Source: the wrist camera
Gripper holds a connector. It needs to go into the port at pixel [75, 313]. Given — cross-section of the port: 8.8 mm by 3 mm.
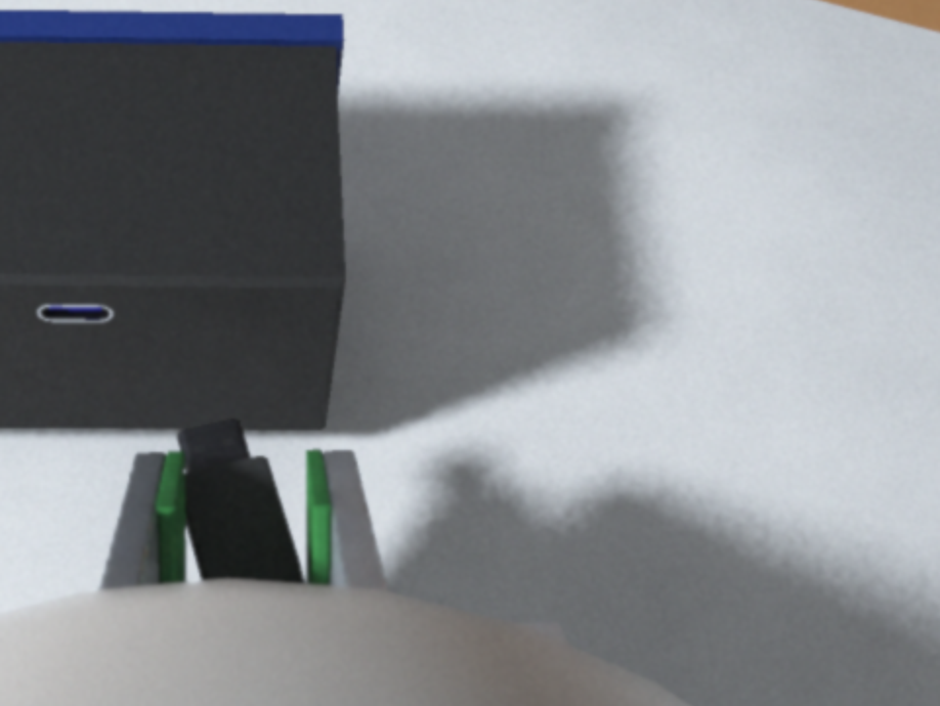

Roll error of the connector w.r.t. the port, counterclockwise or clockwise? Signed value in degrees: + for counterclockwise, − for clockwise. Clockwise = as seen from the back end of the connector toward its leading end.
2

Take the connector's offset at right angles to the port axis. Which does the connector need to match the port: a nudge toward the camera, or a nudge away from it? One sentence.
It needs a nudge toward the camera.

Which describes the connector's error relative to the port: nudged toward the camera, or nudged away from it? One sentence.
It's nudged away from the camera.

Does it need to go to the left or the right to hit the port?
left

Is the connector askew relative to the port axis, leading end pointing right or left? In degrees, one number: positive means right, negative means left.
-15

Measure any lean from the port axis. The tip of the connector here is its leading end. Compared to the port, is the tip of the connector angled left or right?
Left.

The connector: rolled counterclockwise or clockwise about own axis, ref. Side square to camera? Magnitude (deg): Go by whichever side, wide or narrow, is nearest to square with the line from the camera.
6° clockwise

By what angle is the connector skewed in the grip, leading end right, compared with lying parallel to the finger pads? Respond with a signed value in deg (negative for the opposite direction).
-15

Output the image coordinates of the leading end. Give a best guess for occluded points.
(208, 428)

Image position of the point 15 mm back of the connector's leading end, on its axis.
(238, 532)

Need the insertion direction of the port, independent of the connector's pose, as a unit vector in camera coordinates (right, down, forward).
[0.00, -0.86, 0.51]

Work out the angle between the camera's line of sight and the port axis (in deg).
56

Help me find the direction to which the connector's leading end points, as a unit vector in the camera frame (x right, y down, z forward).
[-0.26, -0.83, 0.50]

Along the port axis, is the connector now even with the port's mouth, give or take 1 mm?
No

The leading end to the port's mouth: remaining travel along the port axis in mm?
13.4 mm

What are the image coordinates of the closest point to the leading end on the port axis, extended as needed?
(69, 404)

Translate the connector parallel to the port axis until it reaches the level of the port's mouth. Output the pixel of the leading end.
(208, 338)

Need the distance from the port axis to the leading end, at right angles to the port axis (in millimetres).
17.8
